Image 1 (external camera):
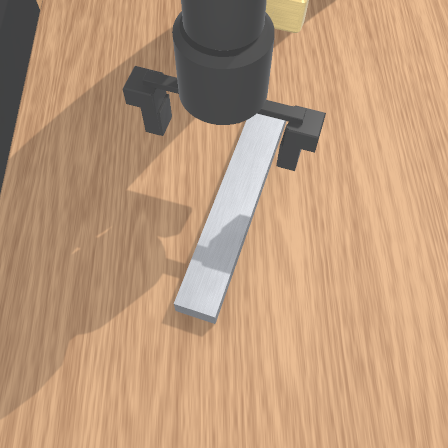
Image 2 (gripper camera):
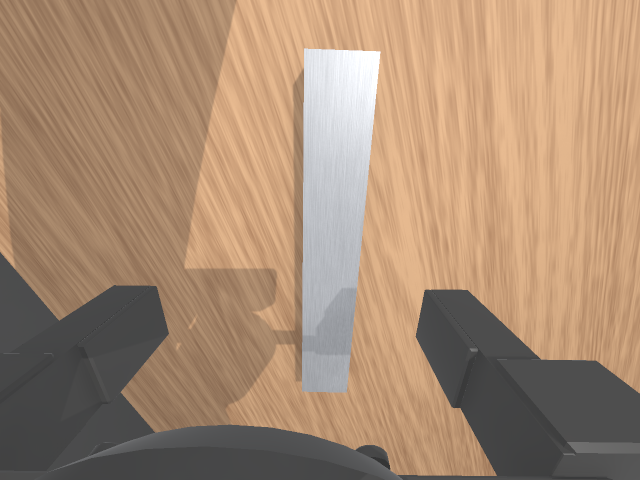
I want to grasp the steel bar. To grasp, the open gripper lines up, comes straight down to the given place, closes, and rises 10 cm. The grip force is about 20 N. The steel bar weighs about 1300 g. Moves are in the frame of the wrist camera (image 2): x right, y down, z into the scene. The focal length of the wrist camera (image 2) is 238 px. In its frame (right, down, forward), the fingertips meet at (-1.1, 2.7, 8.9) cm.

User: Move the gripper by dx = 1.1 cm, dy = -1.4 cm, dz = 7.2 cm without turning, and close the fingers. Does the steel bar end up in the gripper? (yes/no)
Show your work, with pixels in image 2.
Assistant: Open fingertips: (250, 258) and (392, 259)
Their height above the table: 1.0 cm
Way in: clear.
The fingers overlap it by 1.0 cm from their tips.
Width at the pads: 3.6 cm
Once gripped, the pads press on it head-on.
Weight: about 1300 g
Center of mass: (330, 259), 0.1 cm horizontally from the middle of where it's gripped
The pads can hold that.
Answer: yes
